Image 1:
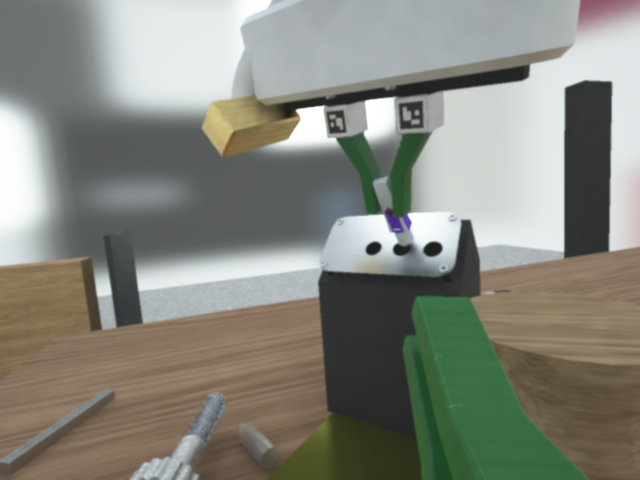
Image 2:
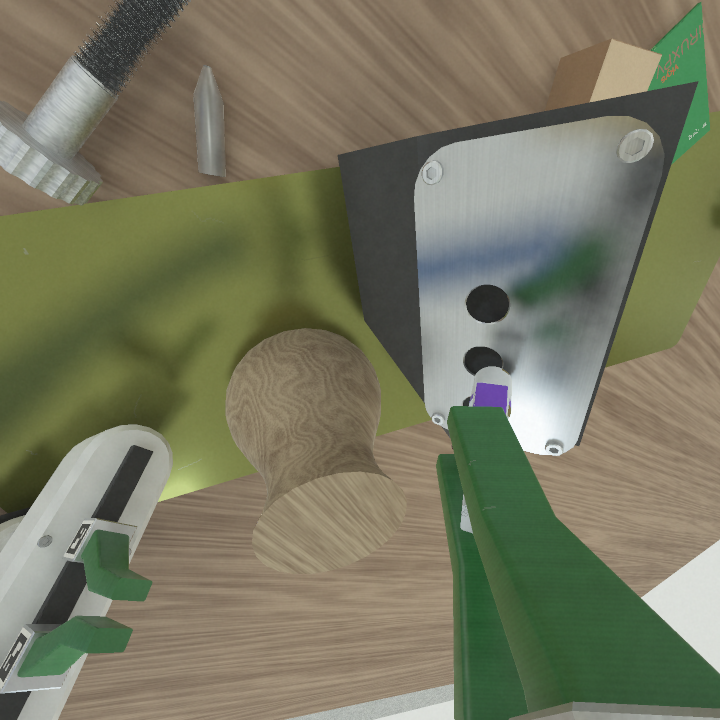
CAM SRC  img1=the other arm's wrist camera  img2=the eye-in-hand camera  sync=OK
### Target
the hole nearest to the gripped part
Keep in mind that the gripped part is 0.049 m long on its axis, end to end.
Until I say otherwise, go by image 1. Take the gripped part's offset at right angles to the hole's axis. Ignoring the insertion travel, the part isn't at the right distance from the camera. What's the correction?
Bring it closer to the camera.

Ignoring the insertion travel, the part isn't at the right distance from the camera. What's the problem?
It's too far from the camera.

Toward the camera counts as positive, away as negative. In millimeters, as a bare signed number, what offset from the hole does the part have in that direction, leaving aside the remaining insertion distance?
-2

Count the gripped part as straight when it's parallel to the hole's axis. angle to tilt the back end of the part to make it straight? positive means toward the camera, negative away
+8°

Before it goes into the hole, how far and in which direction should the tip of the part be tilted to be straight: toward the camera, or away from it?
8° away from the camera

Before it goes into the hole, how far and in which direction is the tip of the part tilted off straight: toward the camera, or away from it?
8° toward the camera

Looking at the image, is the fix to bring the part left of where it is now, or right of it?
The fix is to bring it left.
